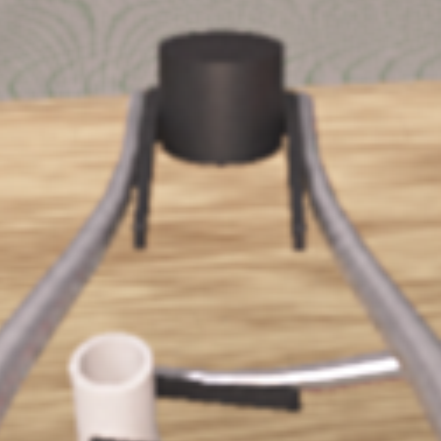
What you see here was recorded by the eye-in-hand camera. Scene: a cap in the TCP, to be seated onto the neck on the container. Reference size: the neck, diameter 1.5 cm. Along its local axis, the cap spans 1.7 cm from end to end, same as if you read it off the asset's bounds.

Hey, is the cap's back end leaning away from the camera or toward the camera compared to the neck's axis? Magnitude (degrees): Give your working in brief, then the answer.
Leading end at (221, 145)
10 mm back along its center line: (221, 86)
If it were straight, that would be at (219, 92)
The difference has a component of 6.7 px away from the camera
At about 3.11 px/mm, that's 6.7 / 3.11 = 2.2 mm
Its back end leans asin(2.2 / 10) = 13° that way, so its leading end points toward the camera
So: 13 degrees away
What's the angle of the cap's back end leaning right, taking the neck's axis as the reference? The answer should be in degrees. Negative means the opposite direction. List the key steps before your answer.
Leading end at (221, 145)
10 mm back along its center line: (221, 86)
If it were straight, that would be at (219, 92)
The difference has a component of 2.6 px right
At about 6.22 px/mm, that's 2.6 / 6.22 = 0.4 mm
Its back end leans asin(0.4 / 10) = 2° that way, so its leading end points left
So: +2
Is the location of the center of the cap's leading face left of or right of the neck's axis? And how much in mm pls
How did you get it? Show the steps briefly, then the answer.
Leading end at (221, 145), neck at (111, 361)
Gap along the axis ≈ 46.2 mm
Pushed straight on, it lands at (226, 357)
Its miss has a component of 115.0 px right
Scale that way ≈ 5.46 px/mm
Offset = 115.0 / 5.46 = 21.1 mm
So: 21.1 mm right
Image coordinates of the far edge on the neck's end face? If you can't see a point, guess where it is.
(111, 333)
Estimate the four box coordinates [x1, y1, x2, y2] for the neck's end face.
[70, 333, 152, 391]
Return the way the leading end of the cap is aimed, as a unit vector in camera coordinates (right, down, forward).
[0.00, 0.96, 0.26]
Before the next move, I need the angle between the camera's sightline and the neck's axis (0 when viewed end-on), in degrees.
47
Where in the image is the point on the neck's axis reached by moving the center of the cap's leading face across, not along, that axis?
(92, 148)
